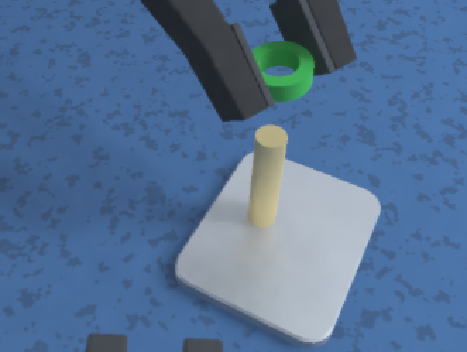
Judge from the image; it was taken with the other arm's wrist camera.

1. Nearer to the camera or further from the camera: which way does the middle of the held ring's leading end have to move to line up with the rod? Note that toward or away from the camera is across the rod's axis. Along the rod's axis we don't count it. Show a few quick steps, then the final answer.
Bottom at (279, 79), rod at (271, 136)
Gap along the axis ≈ 22.5 mm
Pushed straight on, it lands at (272, 130)
Its miss has a component of 5.7 px further from the camera
Scale that way ≈ 2.08 px/mm
Offset = 5.7 / 2.08 = 2.7 mm
So: Nearer
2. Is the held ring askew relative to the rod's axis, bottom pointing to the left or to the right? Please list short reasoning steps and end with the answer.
Bottom at (279, 79)
10 mm back along its center line: (279, 55)
If it were straight, that would be at (282, 53)
The difference has a component of 2.8 px to the left
At about 3.37 px/mm, that's 2.8 / 3.37 = 0.8 mm
Its top leans asin(0.8 / 10) = 5° that way, so its bottom points to the right
So: Right
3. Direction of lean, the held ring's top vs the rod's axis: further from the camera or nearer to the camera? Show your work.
If it were straight, the held ring would be seen about 51° from end-on
It's seen about 47° from end-on
Its top leans 51 - 47 = 4° nearer to the camera, so its bottom points further from the camera
So: Nearer
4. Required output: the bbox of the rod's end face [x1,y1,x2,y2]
[255, 125, 287, 147]
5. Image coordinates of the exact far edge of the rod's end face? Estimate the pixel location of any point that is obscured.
(272, 125)
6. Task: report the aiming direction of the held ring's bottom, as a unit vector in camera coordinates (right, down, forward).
[0.11, 0.66, 0.74]
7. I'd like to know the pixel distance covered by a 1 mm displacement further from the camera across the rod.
2.1
